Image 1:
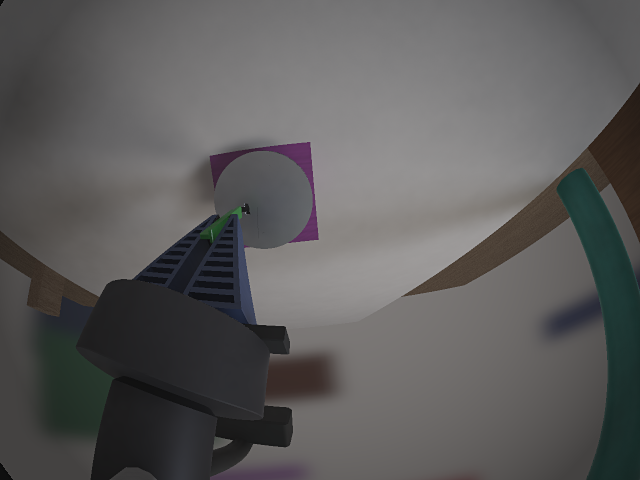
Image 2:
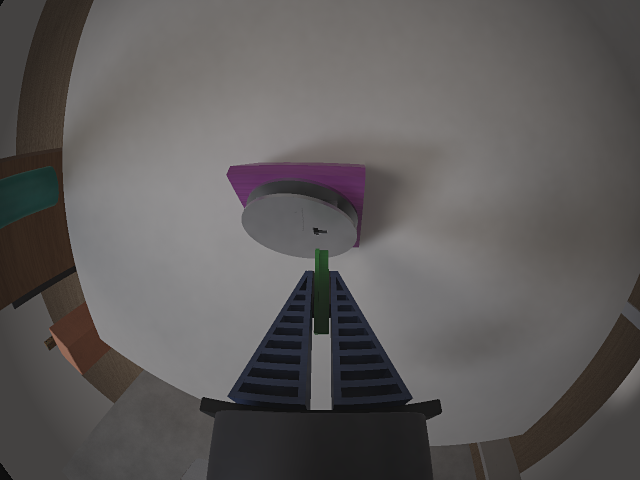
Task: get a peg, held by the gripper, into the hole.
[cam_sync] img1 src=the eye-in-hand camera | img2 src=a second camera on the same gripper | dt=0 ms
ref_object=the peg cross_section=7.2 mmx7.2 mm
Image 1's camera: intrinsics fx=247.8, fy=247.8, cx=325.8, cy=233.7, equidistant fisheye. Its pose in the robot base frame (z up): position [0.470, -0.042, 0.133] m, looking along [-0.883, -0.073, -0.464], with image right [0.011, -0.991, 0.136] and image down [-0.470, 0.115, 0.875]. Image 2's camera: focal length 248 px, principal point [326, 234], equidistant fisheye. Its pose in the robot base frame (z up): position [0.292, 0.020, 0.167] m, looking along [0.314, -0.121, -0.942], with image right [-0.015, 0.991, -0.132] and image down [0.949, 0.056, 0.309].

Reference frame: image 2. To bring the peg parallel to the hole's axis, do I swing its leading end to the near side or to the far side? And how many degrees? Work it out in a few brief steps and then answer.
If it were straight, the peg would be seen about 64° from end-on
It's seen about 64° from end-on
Its tail end leans 64 - 64 = 0°
So: 0°
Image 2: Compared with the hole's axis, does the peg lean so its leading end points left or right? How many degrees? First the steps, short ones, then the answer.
Leading end at [322, 250]
30 mm back along its center line: [321, 304]
If it were straight, that would be at [314, 304]
The difference has a component of 6.9 px right
At about 2.01 px/mm, that's 6.9 / 2.01 = 3.4 mm
Its tail end leans asin(3.4 / 30) = 7° that way, so its leading end points left
So: 7° left
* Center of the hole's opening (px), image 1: [243, 209]
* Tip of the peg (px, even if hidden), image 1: [236, 211]
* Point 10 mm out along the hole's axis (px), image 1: [240, 213]
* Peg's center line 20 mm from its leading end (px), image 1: [225, 220]
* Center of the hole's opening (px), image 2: [320, 231]
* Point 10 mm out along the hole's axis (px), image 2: [317, 247]
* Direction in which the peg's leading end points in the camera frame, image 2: [0.00, -0.86, 0.50]
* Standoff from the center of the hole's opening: 10.9 mm
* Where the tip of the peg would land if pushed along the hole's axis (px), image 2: [324, 233]
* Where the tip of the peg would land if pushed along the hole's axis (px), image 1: [240, 207]
